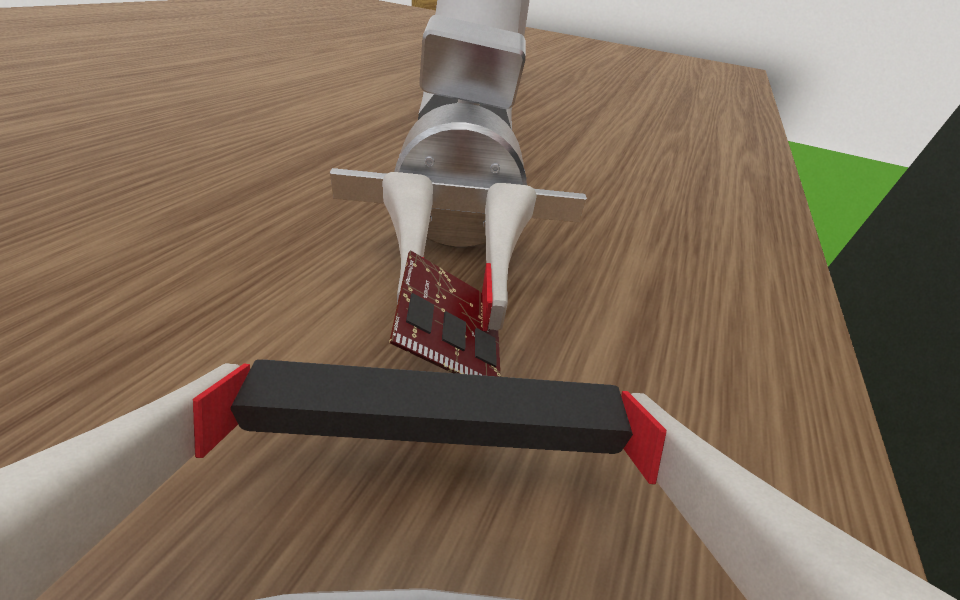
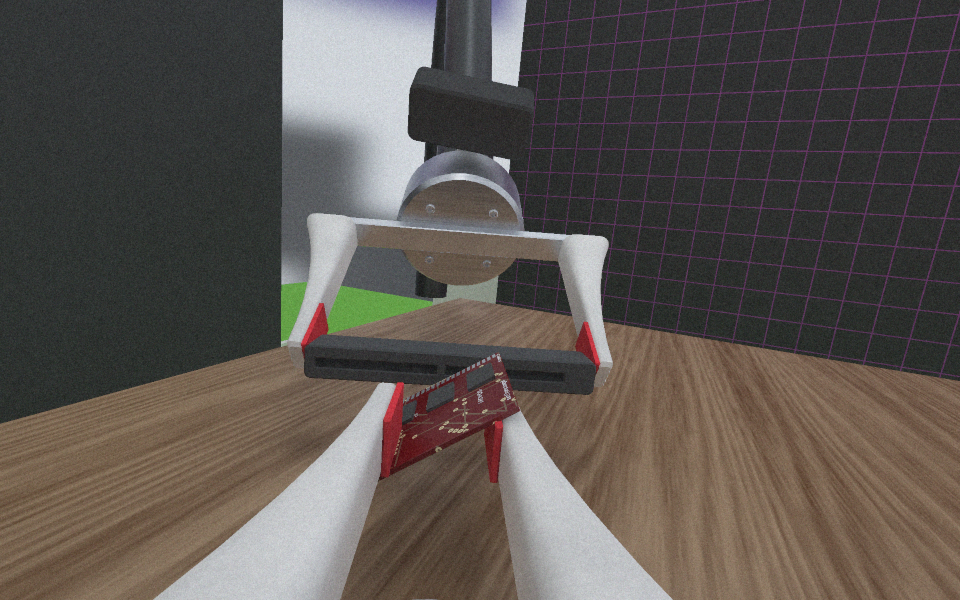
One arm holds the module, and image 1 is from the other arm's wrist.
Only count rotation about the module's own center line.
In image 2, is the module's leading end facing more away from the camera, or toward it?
Away

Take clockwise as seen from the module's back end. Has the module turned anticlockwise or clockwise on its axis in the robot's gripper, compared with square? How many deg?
Anticlockwise, 32°

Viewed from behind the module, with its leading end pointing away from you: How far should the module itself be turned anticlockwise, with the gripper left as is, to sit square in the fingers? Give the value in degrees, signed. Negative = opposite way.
-32
